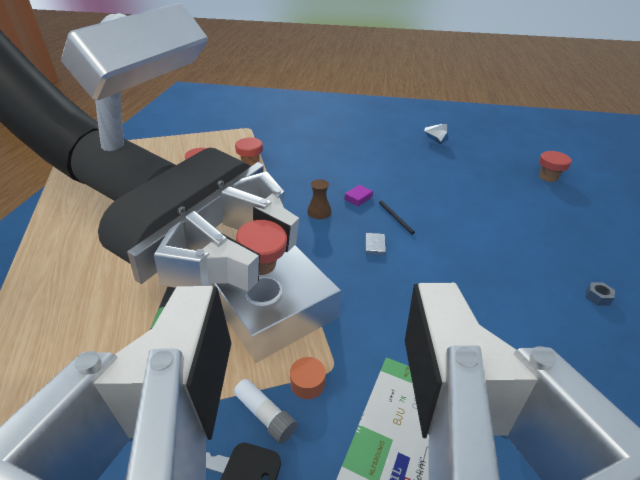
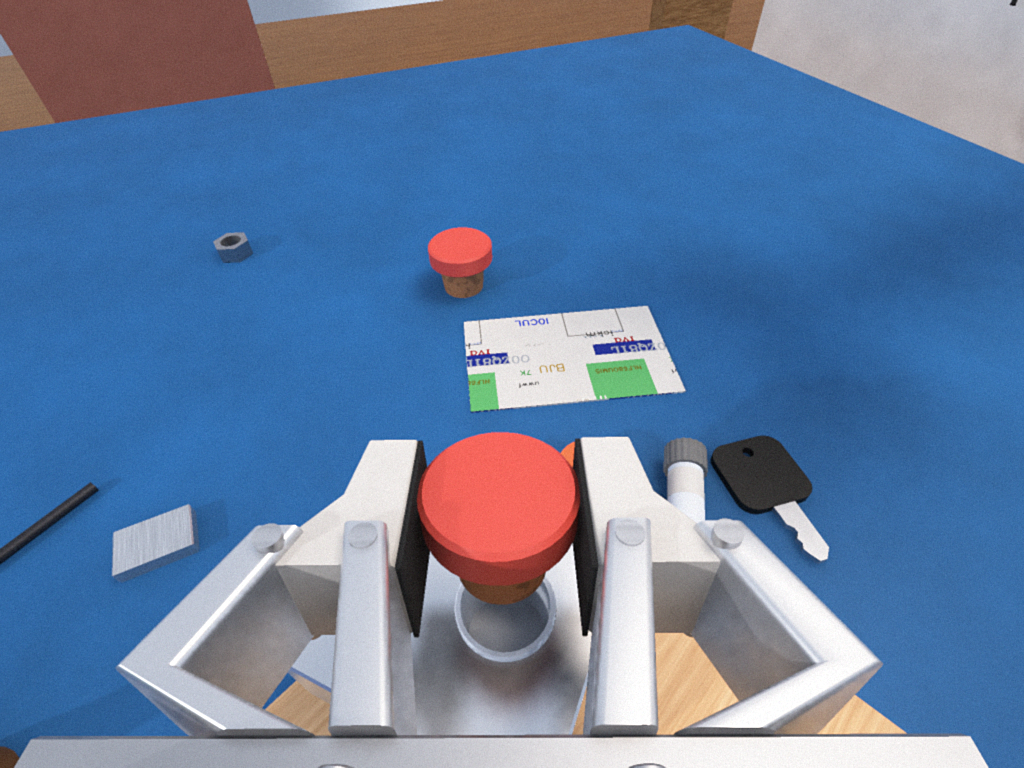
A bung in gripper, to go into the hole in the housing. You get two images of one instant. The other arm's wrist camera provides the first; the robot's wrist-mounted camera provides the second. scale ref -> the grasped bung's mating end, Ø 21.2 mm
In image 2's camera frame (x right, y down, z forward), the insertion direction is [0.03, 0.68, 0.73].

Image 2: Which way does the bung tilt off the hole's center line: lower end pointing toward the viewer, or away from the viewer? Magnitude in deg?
Toward, 8°
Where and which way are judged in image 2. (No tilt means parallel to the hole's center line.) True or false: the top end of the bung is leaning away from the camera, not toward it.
True
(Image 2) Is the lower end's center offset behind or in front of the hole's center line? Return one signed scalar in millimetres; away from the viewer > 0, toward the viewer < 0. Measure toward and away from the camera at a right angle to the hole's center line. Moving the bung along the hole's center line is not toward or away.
0
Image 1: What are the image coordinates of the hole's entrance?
[263, 289]
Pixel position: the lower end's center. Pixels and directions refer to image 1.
[260, 263]
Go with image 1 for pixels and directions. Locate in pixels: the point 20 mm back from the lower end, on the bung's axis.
[261, 240]
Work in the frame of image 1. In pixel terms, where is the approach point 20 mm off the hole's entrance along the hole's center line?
[261, 267]
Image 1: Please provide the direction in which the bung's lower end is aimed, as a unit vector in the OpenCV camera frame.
[-0.13, 0.72, 0.68]
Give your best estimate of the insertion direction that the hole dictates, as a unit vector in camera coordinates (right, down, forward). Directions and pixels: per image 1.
[-0.01, 0.77, 0.63]
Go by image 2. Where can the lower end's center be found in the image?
[502, 561]
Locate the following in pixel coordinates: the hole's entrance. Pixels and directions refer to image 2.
[505, 603]
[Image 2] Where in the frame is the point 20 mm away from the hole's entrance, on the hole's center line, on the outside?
[502, 568]
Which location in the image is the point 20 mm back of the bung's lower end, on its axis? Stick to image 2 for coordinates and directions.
[499, 501]
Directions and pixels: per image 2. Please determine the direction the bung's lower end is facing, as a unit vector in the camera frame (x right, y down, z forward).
[0.02, 0.78, 0.63]
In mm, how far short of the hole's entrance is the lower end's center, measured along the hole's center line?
23 mm
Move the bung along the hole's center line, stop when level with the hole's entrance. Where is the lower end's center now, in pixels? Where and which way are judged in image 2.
[505, 604]
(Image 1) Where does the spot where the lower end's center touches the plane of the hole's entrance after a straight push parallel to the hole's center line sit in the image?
[263, 289]
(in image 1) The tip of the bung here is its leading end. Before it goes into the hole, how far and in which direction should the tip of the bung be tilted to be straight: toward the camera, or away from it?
5° toward the camera
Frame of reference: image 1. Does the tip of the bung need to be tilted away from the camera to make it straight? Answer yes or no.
no
